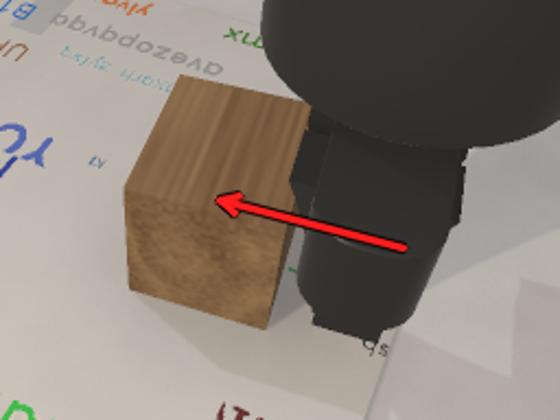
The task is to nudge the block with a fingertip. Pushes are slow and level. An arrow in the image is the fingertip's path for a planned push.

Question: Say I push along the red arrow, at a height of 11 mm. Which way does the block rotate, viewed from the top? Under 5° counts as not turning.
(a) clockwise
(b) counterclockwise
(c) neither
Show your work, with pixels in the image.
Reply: The push goes from (403, 248) to (220, 200).
In the image, it goes mostly left.
The center of mass is at (222, 200). Projected to the push's height, it's at (219, 230).
The push's line passes above the center of mass.
Pushing left, above the center of mass, turns it counterclockwise.
Answer: b
